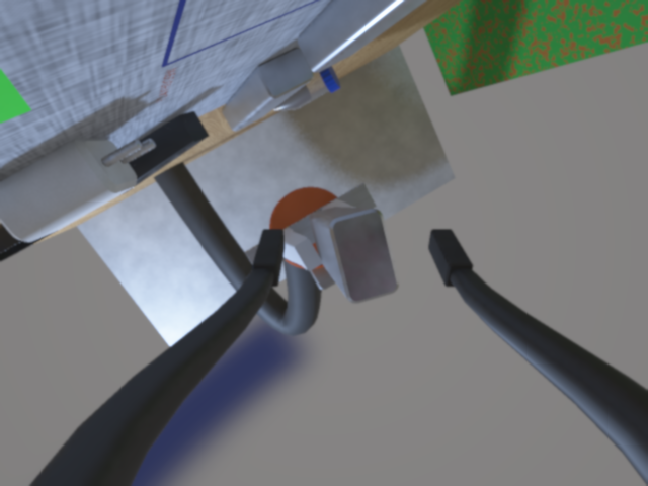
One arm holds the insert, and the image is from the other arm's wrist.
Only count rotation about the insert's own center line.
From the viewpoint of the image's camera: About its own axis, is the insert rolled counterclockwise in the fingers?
no
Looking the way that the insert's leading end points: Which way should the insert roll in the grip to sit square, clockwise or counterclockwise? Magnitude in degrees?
clockwise, 15°
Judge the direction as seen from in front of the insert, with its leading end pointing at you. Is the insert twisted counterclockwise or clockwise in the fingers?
clockwise
